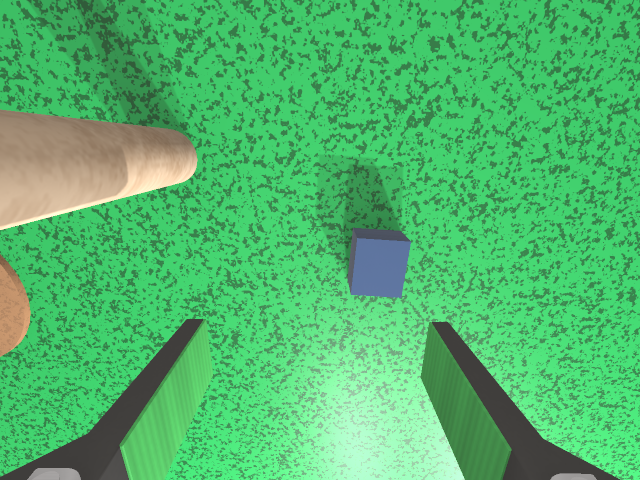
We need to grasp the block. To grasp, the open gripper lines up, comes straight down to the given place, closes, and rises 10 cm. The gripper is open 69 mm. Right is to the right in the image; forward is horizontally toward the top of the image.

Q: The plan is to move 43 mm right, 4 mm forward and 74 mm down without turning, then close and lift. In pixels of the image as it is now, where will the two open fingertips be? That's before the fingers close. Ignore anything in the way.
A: (333, 253) and (455, 255)

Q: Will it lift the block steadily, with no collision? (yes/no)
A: yes

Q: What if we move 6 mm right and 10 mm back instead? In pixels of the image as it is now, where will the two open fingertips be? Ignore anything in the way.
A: (231, 372) and (438, 374)

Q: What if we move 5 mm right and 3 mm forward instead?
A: (225, 340) and (441, 343)

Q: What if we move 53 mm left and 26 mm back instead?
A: (69, 410) and (266, 412)

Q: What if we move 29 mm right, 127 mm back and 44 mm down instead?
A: (309, 473) and (422, 474)
